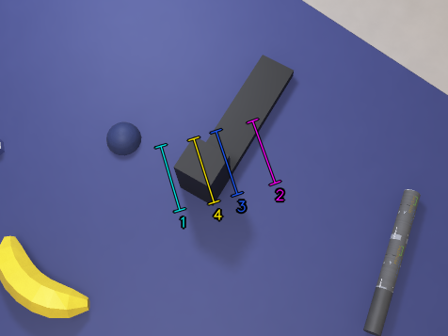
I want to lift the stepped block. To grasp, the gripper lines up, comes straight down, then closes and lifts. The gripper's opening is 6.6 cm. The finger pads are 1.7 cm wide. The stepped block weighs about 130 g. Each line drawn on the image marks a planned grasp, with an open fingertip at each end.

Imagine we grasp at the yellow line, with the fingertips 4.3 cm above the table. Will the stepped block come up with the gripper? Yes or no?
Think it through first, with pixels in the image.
Open fingertips: (193, 138) and (213, 202)
Way in: clear.
The fingers overlap it by 2.0 cm from their tips.
Width at the pads: 5.1 cm
Once gripped, the pads press on it head-on.
Weight: about 130 g
Center of mass: (223, 145), 3.6 cm horizontally from the middle of where it's gripped
The pads can hold that.
Answer: Yes
